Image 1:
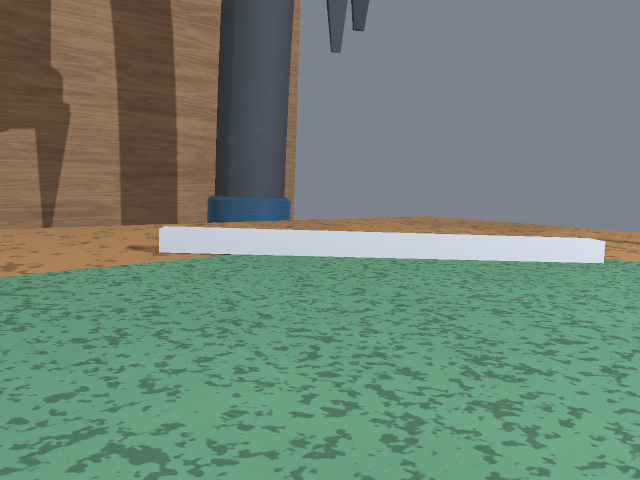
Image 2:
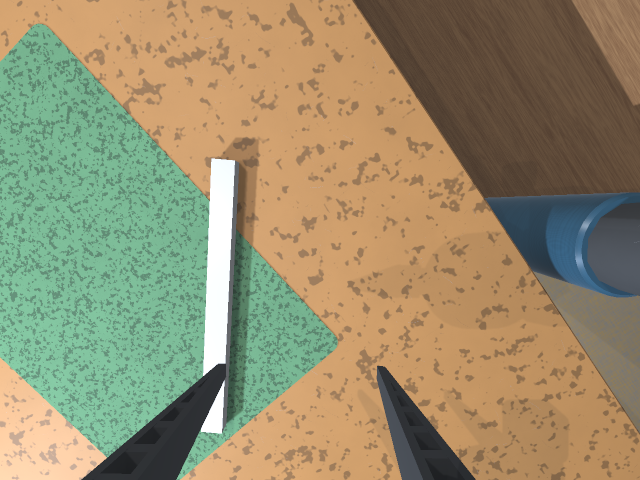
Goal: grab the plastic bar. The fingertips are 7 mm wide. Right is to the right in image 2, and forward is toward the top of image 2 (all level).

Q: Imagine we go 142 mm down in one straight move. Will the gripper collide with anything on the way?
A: Yes.
